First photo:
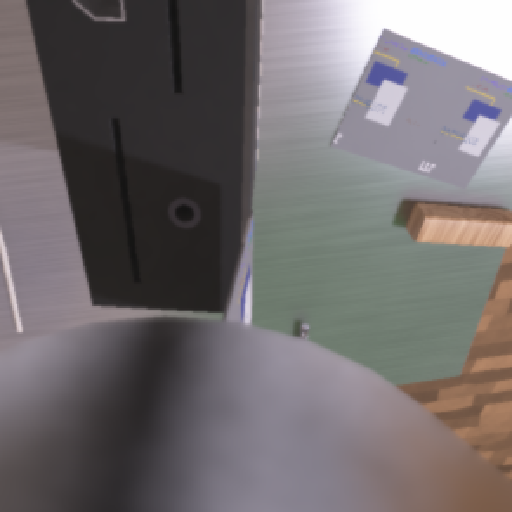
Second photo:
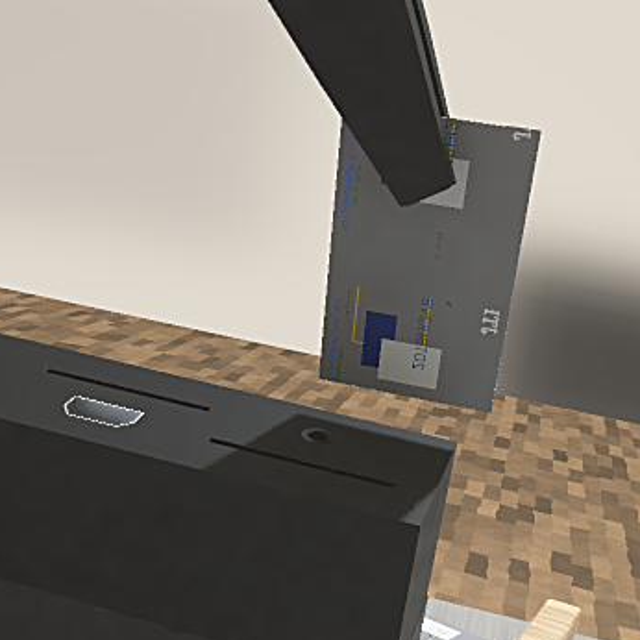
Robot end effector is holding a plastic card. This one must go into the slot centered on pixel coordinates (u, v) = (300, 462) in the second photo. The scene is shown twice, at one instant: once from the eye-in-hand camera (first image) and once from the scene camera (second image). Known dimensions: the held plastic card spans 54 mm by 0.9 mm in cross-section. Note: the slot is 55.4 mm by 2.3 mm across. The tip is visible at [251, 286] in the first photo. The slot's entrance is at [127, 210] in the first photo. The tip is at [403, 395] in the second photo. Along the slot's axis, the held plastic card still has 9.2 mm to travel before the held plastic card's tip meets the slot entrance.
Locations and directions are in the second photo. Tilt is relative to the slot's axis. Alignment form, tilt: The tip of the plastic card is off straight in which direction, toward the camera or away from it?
The tip is off straight by 4° away from the camera.

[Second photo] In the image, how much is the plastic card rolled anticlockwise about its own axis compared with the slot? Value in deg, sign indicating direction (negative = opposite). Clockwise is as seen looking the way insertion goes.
1

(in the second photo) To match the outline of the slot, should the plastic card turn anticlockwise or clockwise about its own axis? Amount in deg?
clockwise, 1°

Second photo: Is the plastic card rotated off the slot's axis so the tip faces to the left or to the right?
right

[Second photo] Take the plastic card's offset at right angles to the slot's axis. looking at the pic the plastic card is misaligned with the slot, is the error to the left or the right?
to the right

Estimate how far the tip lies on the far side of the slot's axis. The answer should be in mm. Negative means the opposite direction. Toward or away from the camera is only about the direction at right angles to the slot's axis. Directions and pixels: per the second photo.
35.6

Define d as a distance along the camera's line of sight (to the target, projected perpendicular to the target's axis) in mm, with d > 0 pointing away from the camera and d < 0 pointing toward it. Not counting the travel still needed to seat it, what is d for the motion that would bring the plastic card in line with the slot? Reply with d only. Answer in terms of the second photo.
-35.6
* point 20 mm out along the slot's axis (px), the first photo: [113, 246]
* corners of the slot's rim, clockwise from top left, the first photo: [110, 118], [118, 119], [140, 283], [133, 282]
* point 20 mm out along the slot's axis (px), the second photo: [308, 399]
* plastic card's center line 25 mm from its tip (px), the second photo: [413, 321]
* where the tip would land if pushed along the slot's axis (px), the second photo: [399, 422]
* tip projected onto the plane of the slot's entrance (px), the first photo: [252, 270]

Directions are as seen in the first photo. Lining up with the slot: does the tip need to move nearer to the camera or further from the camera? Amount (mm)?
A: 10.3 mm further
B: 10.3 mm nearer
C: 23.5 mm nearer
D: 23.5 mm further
B

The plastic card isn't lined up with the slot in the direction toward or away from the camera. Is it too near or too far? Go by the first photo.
Too far
